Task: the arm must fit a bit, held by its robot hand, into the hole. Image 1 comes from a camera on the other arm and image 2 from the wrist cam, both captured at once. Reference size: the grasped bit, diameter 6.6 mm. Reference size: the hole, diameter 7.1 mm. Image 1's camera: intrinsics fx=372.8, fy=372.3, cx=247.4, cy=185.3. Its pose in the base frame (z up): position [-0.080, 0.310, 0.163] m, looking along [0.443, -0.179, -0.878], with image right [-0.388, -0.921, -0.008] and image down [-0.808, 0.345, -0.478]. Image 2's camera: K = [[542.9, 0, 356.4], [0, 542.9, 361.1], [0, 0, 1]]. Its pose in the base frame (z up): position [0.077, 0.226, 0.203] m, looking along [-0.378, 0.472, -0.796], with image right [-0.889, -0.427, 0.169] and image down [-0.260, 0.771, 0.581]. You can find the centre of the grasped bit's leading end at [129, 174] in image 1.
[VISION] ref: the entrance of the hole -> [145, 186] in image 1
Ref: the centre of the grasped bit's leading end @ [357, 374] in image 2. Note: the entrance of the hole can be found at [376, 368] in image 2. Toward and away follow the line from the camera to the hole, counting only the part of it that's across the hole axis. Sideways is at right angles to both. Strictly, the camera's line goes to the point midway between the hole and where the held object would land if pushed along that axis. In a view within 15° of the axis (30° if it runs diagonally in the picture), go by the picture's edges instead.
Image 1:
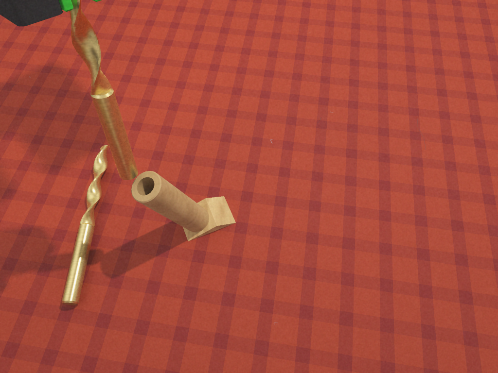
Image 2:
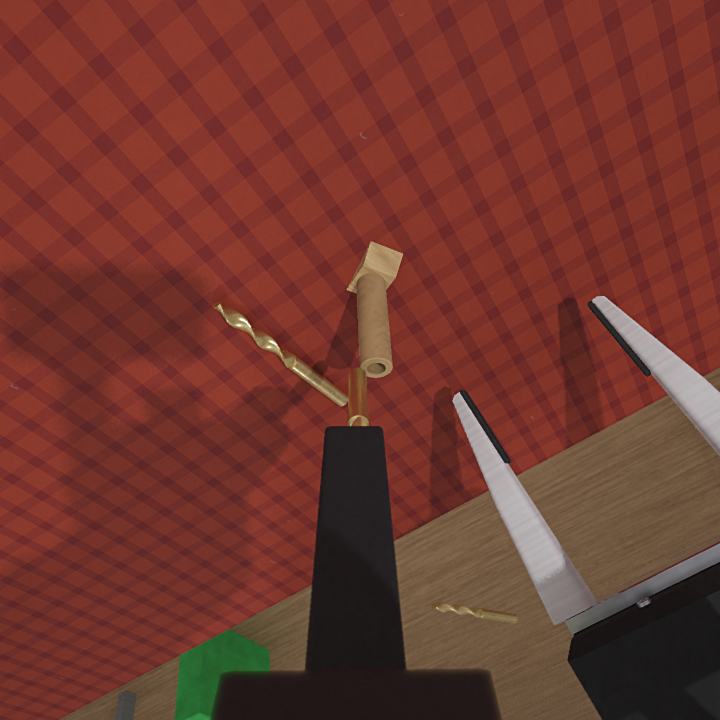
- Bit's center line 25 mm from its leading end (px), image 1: [110, 119]
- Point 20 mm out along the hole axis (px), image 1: [111, 164]
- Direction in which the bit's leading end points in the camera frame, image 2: [-0.01, -0.42, 0.91]
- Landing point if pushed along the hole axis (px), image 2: [357, 369]
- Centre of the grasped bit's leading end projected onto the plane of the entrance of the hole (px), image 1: [133, 177]
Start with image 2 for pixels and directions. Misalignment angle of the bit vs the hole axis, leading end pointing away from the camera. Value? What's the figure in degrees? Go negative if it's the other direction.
27.2
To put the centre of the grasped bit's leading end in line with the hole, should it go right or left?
Right
